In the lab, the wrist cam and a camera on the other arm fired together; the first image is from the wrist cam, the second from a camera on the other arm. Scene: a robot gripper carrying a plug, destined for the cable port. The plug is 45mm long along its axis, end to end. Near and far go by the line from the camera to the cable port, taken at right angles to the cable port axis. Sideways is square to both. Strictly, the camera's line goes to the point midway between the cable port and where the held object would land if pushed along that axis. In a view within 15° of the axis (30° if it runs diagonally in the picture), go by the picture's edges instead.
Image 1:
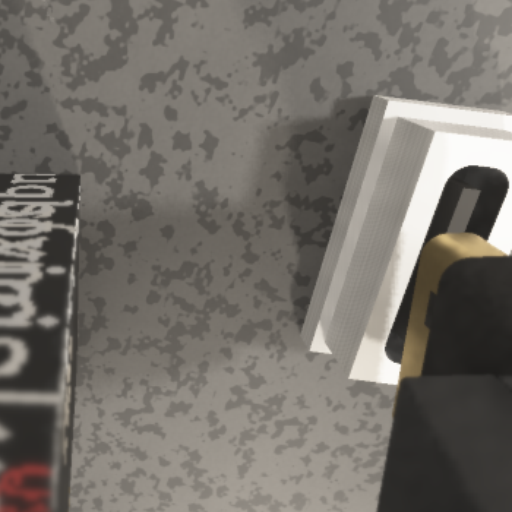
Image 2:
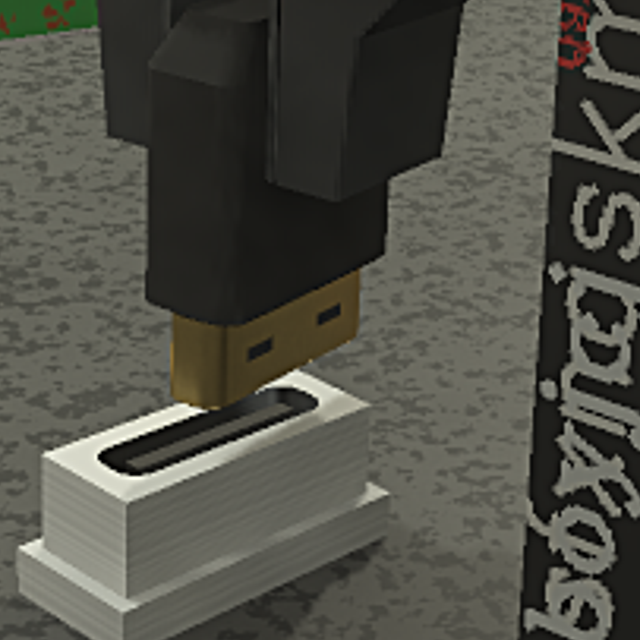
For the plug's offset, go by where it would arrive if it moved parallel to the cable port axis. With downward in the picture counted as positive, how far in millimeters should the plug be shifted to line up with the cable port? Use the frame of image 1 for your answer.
-6.8 mm
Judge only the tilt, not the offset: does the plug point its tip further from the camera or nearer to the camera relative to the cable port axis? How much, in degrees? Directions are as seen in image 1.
0 degrees
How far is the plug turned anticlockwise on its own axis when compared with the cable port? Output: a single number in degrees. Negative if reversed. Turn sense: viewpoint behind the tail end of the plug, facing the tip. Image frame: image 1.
10
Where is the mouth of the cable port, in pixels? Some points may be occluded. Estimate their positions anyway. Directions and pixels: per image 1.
(443, 272)
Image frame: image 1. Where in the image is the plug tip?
(434, 336)
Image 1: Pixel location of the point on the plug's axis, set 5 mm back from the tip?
(452, 353)
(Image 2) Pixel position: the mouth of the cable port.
(212, 428)
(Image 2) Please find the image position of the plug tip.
(268, 363)
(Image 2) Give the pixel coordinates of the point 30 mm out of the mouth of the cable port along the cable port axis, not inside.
(216, 191)
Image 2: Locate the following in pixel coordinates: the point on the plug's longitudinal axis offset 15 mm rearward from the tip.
(271, 247)
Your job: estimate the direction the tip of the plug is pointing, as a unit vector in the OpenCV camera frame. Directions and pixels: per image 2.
[-0.07, 0.95, 0.29]
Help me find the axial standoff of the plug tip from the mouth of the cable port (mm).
7.0
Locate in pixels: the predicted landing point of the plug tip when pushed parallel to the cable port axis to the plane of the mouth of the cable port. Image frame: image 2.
(266, 416)
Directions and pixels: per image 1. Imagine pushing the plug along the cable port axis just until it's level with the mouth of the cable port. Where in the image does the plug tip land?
(413, 314)
